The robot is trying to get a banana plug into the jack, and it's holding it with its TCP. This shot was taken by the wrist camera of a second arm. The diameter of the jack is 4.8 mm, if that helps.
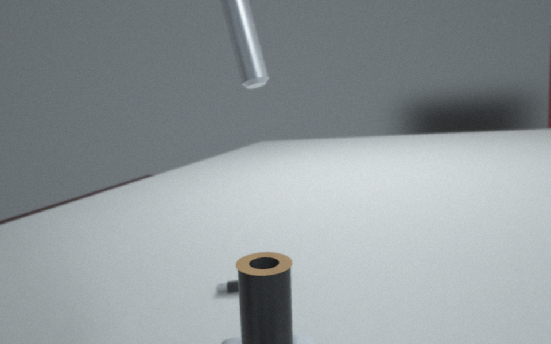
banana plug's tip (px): [256, 85]
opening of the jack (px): [264, 263]
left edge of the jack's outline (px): [248, 263]
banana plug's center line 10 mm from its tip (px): [238, 18]
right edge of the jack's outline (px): [279, 262]
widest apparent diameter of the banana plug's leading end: 19 px
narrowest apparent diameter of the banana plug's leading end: 4 px
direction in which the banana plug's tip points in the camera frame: [0.25, 0.97, 0.01]
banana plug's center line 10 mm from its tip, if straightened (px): [253, 12]
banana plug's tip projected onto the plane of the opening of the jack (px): [263, 262]
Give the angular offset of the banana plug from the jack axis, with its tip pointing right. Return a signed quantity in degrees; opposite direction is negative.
12.5
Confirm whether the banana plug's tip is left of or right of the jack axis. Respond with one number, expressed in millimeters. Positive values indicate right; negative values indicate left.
-0.1
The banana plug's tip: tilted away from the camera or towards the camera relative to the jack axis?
towards
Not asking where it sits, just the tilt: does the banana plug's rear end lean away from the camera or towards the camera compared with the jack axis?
away
